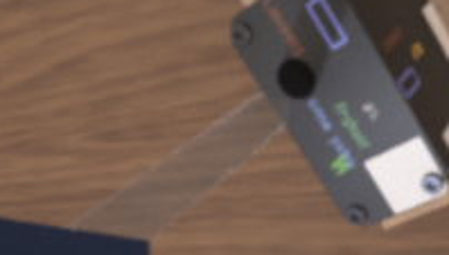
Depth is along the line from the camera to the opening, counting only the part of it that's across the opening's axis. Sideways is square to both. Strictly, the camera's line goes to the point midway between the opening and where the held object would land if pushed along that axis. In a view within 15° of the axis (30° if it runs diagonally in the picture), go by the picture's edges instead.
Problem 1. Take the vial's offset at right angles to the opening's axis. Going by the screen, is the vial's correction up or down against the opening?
The correction is up on the screen.

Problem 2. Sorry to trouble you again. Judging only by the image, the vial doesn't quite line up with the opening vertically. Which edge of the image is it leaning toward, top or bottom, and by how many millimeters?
Bottom, 3 mm

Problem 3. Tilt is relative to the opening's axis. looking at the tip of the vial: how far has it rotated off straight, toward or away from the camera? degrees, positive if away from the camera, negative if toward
+2°

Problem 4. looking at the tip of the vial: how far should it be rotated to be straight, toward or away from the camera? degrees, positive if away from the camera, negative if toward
-2°

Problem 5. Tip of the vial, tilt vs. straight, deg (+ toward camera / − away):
-2°

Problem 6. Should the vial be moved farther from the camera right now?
No
